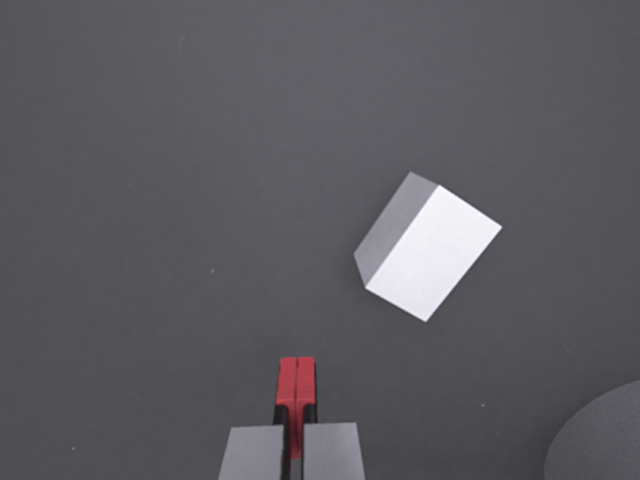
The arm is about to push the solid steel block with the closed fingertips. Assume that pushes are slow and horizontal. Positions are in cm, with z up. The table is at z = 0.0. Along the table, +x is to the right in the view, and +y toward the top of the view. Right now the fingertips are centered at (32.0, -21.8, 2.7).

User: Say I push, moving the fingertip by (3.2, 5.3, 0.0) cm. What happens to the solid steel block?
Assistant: It slides, and turns clockwise by about 40° (seen from above).
